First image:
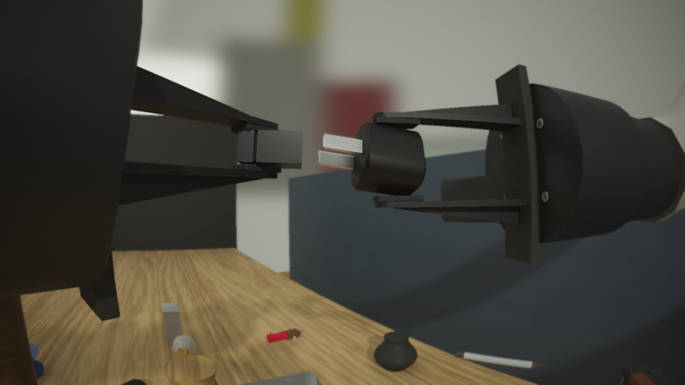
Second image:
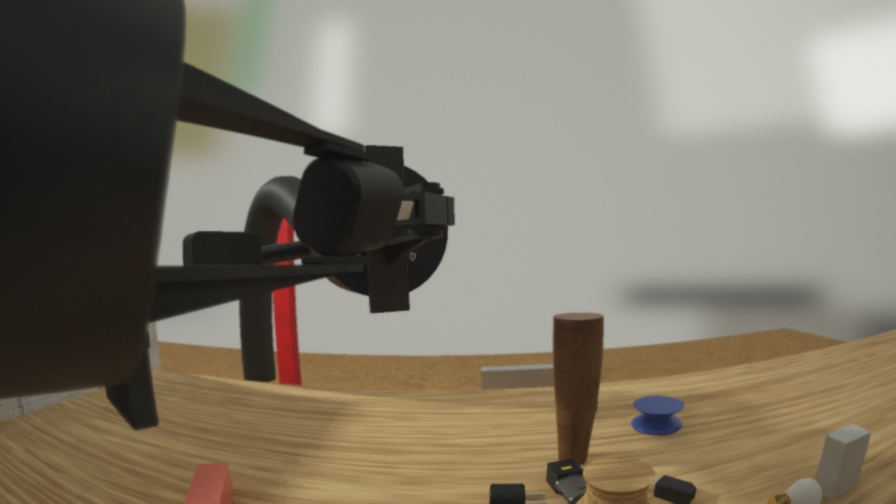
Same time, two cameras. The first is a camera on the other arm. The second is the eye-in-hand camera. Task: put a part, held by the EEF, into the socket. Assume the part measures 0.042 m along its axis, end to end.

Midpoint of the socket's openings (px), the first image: [302, 151]
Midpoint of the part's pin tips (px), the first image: [320, 149]
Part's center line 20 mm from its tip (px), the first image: [367, 157]
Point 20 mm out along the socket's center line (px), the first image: [351, 153]
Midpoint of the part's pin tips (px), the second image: [395, 204]
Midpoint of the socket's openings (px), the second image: [403, 209]
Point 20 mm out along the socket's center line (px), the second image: [370, 206]
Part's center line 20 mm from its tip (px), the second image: [364, 205]
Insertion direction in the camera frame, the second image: [0.47, -0.03, 0.88]
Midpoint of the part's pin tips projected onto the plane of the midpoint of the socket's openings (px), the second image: [406, 205]
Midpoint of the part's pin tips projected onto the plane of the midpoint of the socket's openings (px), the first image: [302, 149]
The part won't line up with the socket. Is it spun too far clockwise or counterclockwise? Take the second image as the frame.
It's spun 23.0° too far clockwise.
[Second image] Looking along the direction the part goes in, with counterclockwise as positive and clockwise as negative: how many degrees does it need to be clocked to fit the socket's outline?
23.0°
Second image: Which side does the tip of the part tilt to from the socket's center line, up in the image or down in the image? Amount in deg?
4.4 deg up
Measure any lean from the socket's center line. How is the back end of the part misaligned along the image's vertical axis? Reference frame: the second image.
Tilted down
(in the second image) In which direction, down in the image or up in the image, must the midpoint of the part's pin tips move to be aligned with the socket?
Down
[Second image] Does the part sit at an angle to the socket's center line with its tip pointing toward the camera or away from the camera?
Away
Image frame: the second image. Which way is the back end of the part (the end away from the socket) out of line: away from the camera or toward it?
Toward it
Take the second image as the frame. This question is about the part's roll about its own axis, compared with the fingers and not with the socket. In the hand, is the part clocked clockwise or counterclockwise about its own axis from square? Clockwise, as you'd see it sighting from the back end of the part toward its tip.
Clockwise
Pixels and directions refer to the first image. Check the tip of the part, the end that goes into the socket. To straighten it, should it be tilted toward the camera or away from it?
Away from it
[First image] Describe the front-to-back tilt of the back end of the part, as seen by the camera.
Leaning away from the camera
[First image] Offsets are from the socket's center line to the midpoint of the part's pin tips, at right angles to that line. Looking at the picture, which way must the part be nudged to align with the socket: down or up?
Down
